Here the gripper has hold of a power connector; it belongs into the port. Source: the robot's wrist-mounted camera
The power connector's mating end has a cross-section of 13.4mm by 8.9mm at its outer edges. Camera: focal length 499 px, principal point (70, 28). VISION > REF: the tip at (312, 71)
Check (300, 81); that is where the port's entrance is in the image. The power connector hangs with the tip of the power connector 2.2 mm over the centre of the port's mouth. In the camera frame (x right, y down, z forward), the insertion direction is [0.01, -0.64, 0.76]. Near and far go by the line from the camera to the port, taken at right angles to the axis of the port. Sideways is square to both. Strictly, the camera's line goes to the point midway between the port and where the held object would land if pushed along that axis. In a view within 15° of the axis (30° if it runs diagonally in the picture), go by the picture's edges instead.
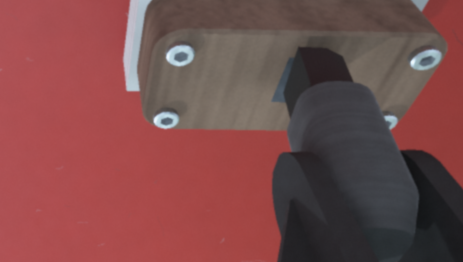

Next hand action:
Tilt the power connector's rear end 6° to the right and 4° further from the camera, pivoting on its tip. Roll it 4° clockwise, as seen from its rear end. Move the power connector 3.0 mm to the left and 4.4 mm further from the camera. Then guide it straight in.
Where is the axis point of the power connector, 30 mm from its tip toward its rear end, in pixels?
(358, 202)
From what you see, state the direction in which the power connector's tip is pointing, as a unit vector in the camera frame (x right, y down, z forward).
[0.12, -0.64, 0.76]
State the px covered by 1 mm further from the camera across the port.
3.0
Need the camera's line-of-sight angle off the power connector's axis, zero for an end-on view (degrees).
47°
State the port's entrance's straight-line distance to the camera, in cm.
11.9 cm
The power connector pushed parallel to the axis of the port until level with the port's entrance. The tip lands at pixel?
(308, 63)
